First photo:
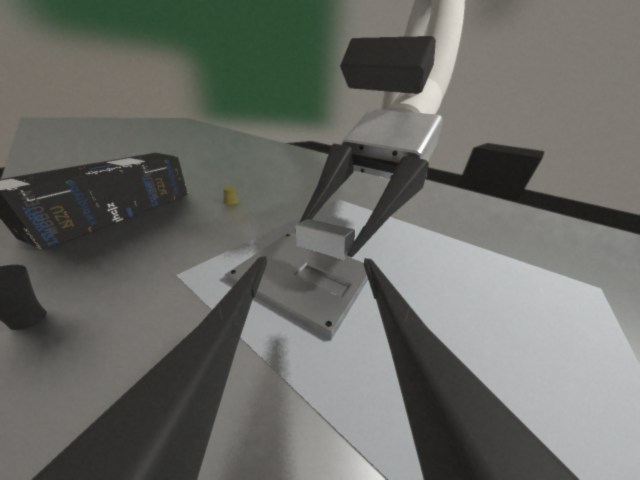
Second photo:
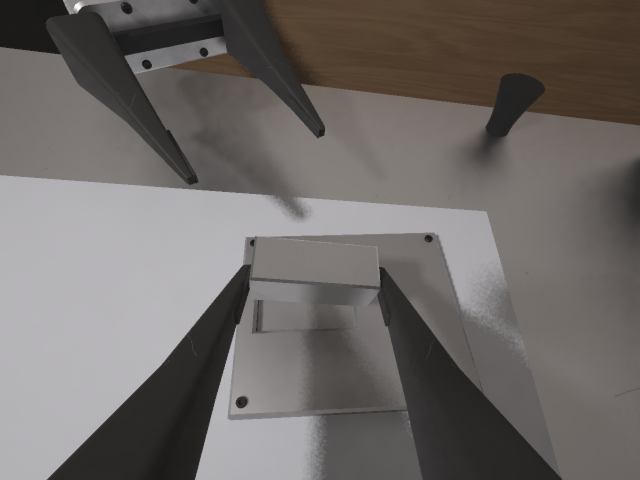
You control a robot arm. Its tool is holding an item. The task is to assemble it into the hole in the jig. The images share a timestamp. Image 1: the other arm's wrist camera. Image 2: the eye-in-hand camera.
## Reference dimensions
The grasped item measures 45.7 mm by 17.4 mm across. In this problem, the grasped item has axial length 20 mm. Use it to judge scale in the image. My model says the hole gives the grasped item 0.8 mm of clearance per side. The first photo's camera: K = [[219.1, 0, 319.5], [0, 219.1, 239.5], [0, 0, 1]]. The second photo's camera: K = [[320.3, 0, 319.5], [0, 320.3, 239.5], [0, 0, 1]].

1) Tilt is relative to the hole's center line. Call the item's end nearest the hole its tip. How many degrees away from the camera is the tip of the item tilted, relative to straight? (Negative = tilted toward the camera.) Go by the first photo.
-7°

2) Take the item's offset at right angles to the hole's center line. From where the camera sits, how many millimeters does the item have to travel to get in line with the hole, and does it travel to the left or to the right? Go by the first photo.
1 mm, to the right

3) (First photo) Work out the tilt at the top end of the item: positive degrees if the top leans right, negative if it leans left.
-5°

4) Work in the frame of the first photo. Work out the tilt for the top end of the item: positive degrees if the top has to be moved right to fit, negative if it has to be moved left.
+5°

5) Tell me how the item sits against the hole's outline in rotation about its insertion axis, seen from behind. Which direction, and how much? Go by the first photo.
Clockwise, 3 degrees

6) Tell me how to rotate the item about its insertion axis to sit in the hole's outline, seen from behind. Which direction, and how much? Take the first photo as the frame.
Counterclockwise, 3 degrees

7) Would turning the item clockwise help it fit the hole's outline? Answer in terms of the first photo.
No.

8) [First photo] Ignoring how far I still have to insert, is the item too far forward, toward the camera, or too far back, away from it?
It's too far back.

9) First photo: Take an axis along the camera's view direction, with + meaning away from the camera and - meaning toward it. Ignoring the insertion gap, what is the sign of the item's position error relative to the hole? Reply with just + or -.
+
